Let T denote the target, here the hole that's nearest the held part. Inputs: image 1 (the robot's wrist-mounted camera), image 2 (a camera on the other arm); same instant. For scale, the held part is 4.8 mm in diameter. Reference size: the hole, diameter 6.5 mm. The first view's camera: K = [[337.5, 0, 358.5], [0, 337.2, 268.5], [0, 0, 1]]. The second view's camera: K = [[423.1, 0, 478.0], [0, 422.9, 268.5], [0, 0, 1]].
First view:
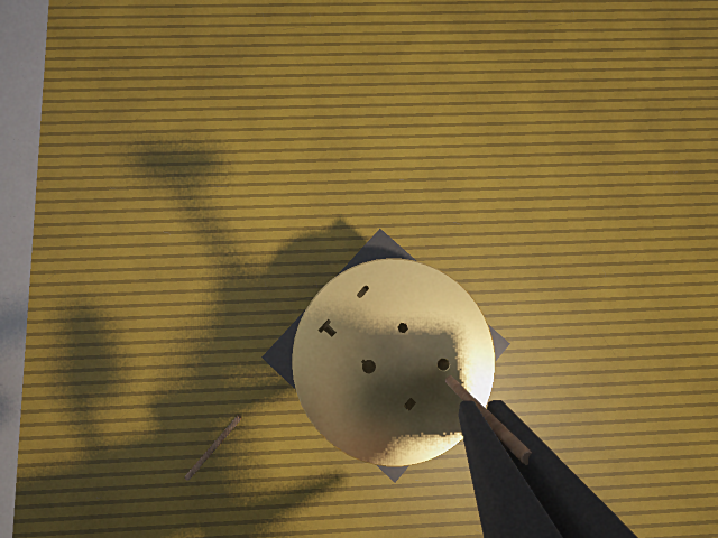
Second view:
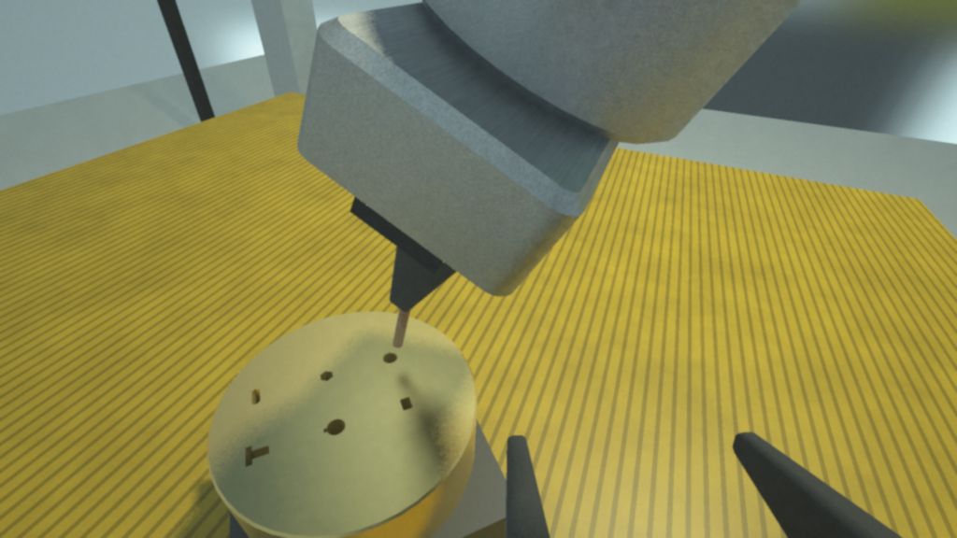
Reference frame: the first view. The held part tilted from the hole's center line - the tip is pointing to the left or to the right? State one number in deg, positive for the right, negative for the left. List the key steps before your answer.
Tip at (449, 380)
50 mm back along its center line: (504, 435)
If it were straight, that would be at (489, 409)
The difference has a component of 15.3 px to the right
At about 2.69 px/mm, that's 15.3 / 2.69 = 5.7 mm
Its tail end leans asin(5.7 / 50) = 7° that way, so its tip points to the left
Answer: -7
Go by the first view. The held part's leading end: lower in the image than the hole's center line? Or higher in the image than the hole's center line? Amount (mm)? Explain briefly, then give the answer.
Tip at (449, 380), hole at (443, 364)
Gap along the axis ≈ 12.3 mm
Pushed straight in, it lands at (443, 375)
Its miss has a component of 10.6 px toward the bottom of the picture
Scale that way ≈ 1.86 px/mm
Offset = 10.6 / 1.86 = 5.7 mm
Answer: 5.7 mm lower
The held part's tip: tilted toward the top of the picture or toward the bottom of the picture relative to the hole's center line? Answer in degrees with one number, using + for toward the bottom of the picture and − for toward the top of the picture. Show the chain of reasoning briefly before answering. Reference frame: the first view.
Tip at (449, 380)
50 mm back along its center line: (504, 435)
If it were straight, that would be at (489, 409)
The difference has a component of 26.8 px toward the bottom of the picture
At about 2.84 px/mm, that's 26.8 / 2.84 = 9.4 mm
Its tail end leans asin(9.4 / 50) = 11° that way, so its tip points toward the top of the picture
Answer: -11
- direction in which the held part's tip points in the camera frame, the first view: [-0.14, -0.08, 0.99]
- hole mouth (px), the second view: (390, 357)
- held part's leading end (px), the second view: (397, 344)
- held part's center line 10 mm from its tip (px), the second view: (400, 329)
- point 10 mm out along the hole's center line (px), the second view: (388, 343)
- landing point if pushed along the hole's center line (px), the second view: (399, 362)
